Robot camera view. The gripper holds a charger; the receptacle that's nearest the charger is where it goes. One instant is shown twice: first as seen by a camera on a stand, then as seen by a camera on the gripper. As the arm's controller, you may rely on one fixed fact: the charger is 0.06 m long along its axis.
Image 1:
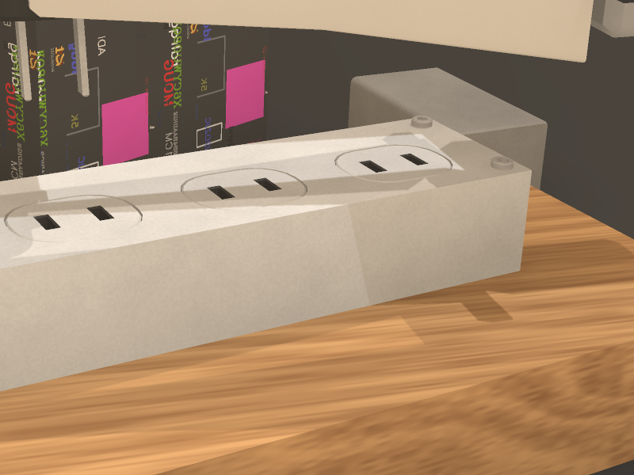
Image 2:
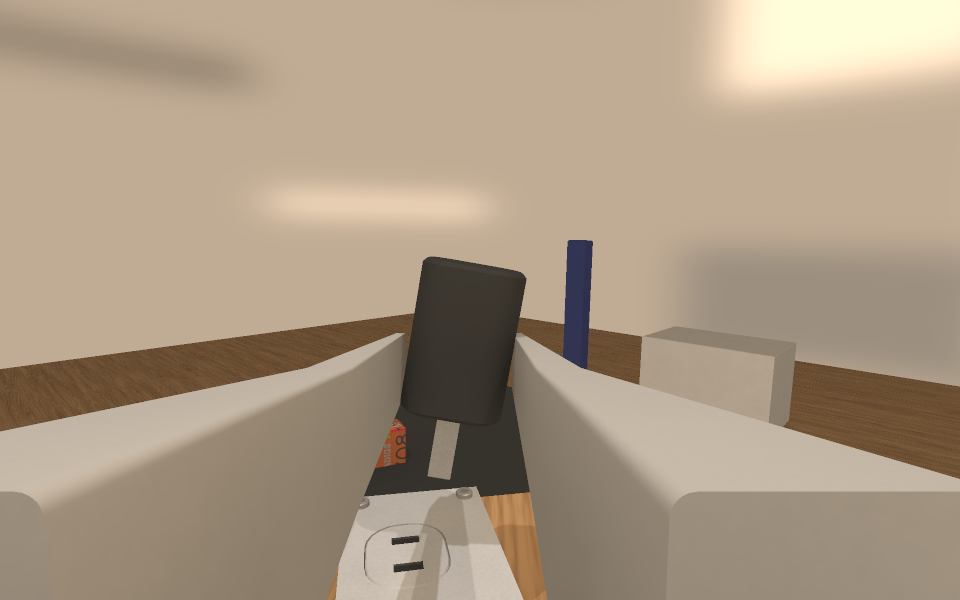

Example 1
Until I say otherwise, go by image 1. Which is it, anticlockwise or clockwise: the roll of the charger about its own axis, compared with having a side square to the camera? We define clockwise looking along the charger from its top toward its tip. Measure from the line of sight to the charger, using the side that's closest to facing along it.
anticlockwise

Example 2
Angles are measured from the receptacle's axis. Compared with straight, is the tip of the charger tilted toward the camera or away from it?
The tip is tilted 9° toward the camera.

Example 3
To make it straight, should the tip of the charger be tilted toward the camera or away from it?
The tip should be tilted 9° away from the camera.

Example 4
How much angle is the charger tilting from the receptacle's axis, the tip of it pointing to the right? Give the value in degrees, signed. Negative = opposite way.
3

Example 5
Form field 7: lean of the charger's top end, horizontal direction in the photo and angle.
Left, 3°

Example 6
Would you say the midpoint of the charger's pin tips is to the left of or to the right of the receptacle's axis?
left

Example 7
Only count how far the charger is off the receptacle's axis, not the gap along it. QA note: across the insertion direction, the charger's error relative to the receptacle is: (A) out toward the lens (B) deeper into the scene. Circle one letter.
B

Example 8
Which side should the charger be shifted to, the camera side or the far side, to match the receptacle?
The camera side, 9 mm.

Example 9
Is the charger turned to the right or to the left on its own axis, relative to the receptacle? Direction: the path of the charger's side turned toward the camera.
left

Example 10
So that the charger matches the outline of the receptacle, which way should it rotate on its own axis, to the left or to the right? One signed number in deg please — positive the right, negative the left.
12
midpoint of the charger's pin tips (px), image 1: (55, 96)
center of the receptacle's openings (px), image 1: (73, 217)
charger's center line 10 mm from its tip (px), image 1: (51, 52)
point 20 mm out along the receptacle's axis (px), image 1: (71, 133)
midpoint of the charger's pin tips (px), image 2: (440, 467)
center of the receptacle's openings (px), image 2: (406, 552)
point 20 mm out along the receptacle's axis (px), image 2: (406, 488)
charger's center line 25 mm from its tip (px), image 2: (454, 384)
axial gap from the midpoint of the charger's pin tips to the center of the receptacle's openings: 26 mm
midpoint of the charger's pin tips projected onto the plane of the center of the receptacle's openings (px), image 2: (439, 549)
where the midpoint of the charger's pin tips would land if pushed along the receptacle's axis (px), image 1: (59, 202)
